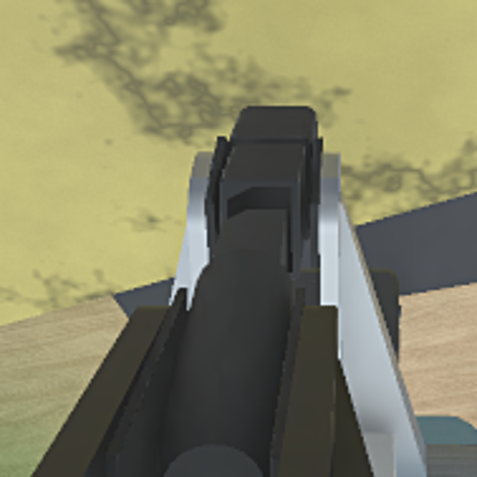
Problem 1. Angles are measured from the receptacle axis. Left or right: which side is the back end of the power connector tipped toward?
Right
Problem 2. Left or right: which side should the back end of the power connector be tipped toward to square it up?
Left
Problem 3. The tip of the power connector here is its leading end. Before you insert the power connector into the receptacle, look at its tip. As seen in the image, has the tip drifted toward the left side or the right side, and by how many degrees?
The left side, 3 degrees
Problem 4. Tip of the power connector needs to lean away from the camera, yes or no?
Yes
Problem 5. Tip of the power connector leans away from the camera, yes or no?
No
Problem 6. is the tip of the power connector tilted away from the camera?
no
